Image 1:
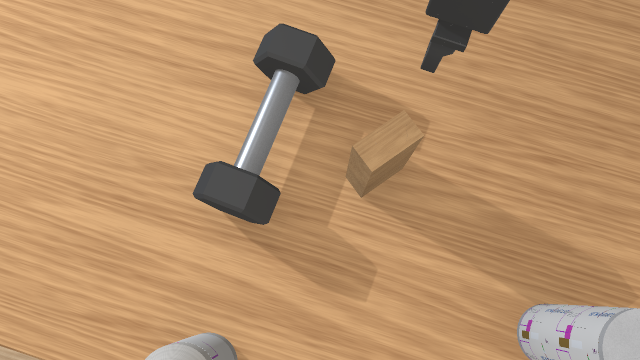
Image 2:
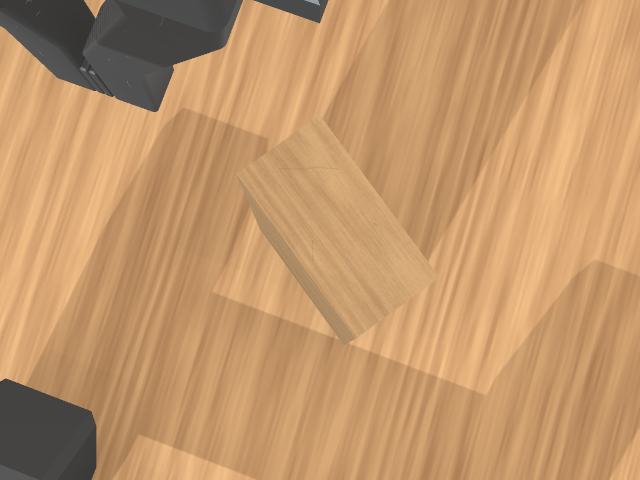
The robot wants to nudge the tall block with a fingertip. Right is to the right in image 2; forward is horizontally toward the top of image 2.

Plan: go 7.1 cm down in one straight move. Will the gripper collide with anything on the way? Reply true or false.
false
